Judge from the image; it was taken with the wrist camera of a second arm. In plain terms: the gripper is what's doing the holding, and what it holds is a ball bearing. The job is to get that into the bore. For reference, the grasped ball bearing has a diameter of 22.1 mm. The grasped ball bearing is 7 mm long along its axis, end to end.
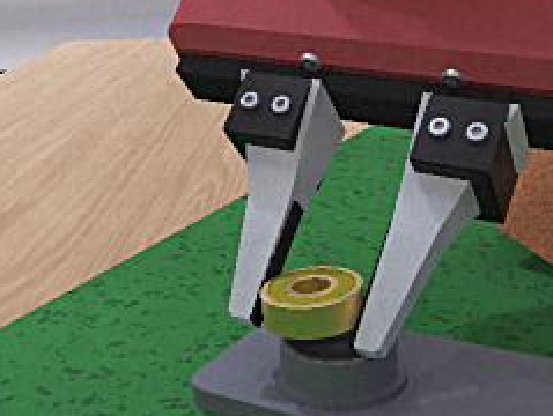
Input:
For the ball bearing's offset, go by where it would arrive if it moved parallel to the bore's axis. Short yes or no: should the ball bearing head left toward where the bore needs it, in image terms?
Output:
No
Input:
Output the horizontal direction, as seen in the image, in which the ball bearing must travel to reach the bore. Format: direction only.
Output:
right
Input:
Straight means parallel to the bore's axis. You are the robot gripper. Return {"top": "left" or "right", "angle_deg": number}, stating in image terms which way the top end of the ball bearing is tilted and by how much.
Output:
{"top": "left", "angle_deg": 5.0}
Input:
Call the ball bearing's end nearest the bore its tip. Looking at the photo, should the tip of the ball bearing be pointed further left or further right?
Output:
It should be pointed further left.
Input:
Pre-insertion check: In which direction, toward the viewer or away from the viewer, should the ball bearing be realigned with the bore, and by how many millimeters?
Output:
Away from the viewer, 2.5 mm
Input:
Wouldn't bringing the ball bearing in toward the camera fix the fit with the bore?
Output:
No
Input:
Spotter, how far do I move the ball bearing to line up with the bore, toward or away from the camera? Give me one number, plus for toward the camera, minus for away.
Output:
-2.5 mm
